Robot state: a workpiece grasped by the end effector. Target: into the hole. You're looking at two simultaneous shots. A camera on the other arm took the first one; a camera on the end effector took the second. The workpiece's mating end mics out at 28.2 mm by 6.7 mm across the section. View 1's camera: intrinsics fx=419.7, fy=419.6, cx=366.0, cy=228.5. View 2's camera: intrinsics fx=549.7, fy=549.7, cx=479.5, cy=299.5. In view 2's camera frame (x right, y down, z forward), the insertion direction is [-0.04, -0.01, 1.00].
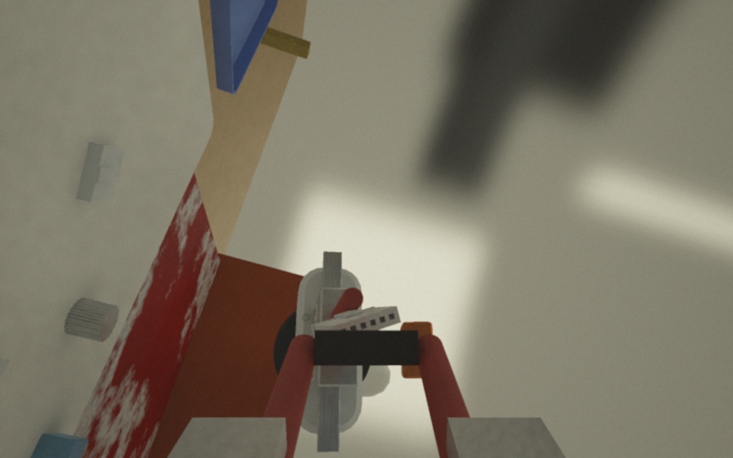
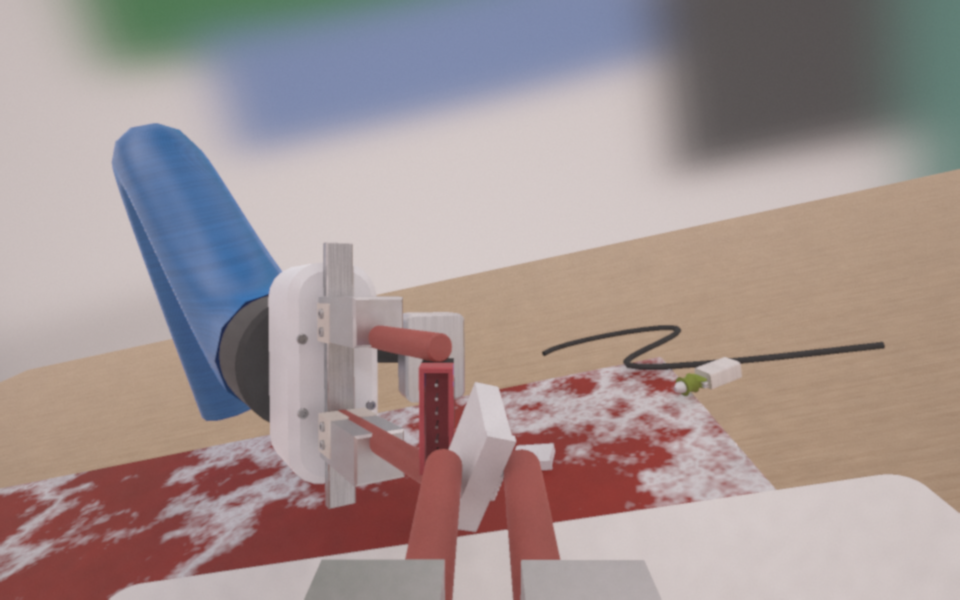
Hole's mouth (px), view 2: (436,421)
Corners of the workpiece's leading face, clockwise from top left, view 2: (474,381), (497,386), (465,464), (444,460)
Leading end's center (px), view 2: (470,424)
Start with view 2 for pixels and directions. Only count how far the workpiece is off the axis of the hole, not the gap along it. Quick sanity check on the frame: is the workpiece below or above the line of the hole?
Above
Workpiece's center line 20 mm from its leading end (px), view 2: (479,475)
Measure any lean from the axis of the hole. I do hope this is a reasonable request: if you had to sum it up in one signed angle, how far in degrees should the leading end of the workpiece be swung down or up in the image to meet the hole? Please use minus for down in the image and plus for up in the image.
-25°
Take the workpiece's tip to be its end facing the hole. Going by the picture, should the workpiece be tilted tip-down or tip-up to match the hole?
tip-down
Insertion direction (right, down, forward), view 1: [0.00, -0.31, -0.95]
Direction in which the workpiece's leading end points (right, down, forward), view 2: [-0.13, -0.43, 0.89]
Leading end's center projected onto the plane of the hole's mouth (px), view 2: (469,418)
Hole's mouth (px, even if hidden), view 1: (366,350)
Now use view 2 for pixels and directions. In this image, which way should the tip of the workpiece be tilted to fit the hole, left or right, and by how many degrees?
Right, 5 degrees
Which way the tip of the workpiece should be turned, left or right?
It should be turned to the right.
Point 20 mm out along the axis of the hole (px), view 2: (433,439)
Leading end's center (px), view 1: (368,324)
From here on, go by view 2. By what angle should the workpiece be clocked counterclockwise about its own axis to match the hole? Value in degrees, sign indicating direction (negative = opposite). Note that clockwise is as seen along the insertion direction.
17
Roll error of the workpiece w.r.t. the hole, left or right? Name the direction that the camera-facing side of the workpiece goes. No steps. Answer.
Right
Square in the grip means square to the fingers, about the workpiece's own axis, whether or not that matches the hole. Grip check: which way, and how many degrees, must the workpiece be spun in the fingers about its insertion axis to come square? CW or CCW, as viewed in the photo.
CCW 19°
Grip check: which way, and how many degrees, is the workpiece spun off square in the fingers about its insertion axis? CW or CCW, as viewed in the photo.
CW 19°
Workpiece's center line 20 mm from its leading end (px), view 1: (348,323)
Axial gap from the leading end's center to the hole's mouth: 7 mm
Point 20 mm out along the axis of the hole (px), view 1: (366,352)
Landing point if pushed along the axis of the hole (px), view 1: (368,322)
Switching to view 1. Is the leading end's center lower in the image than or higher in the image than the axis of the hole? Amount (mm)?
Higher, 10 mm
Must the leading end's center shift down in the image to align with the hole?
Yes
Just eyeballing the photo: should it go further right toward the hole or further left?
It should go further left.
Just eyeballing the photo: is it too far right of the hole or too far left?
It's too far right.
